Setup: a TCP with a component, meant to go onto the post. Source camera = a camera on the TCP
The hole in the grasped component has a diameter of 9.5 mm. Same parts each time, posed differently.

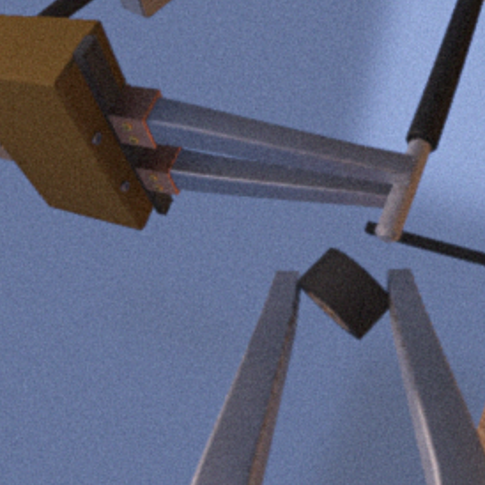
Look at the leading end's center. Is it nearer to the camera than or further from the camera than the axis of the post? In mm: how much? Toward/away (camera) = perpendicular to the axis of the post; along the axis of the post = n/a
Nearer, 1 mm

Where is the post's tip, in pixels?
(385,239)

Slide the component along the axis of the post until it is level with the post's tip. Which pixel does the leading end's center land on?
(378,234)

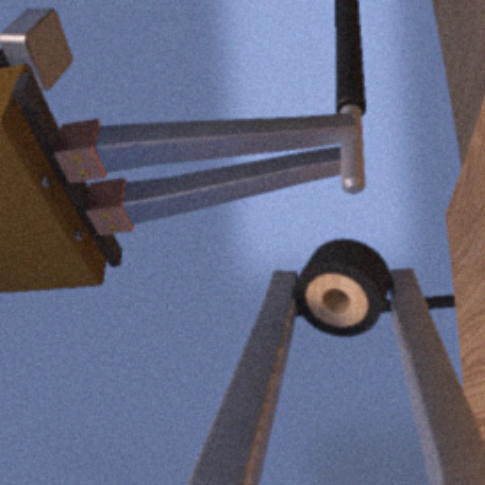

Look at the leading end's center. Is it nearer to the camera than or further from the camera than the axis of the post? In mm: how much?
Further, 5 mm

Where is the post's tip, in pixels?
(353,190)

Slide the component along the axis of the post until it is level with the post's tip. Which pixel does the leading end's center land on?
(348,199)

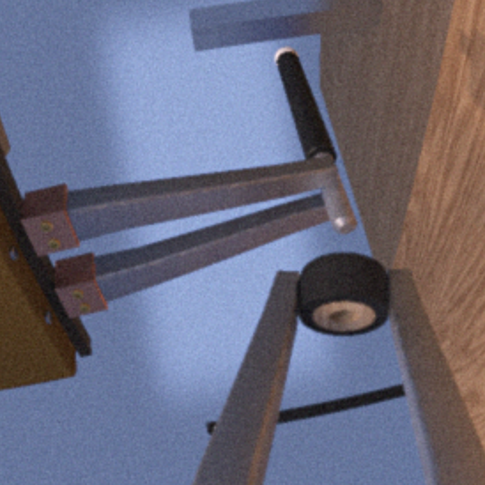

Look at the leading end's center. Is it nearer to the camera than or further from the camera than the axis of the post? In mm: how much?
Further, 2 mm

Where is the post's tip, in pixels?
(346,229)

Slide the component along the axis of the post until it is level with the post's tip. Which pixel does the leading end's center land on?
(331,238)

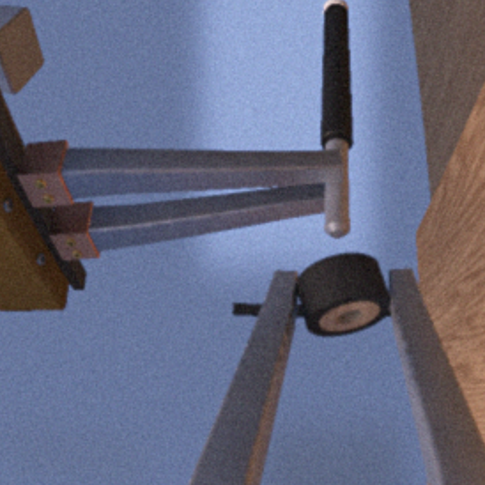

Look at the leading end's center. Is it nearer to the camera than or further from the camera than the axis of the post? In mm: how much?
Further, 4 mm

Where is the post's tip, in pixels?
(337,234)

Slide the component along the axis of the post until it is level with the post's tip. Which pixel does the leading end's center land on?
(337,241)
